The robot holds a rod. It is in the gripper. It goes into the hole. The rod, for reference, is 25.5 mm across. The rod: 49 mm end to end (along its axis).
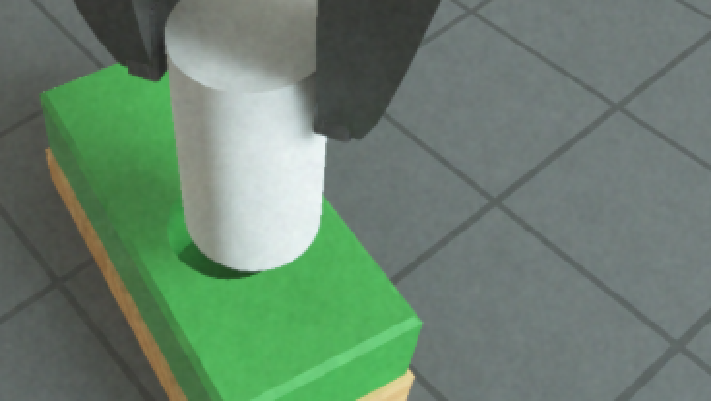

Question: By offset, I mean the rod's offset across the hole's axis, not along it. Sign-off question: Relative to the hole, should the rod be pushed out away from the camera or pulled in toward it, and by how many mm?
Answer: Out away from the camera, 8.7 mm
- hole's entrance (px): (227, 225)
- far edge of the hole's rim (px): (229, 176)
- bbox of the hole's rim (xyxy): [166, 177, 288, 279]
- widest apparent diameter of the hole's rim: 123 px
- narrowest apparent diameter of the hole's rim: 102 px
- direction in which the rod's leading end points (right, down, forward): [0.10, 0.66, 0.74]
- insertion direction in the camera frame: [0.07, 0.67, 0.74]
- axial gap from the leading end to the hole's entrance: 17.9 mm
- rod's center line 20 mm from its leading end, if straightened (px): (254, 145)
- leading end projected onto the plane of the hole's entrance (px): (249, 262)
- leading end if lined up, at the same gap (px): (227, 174)
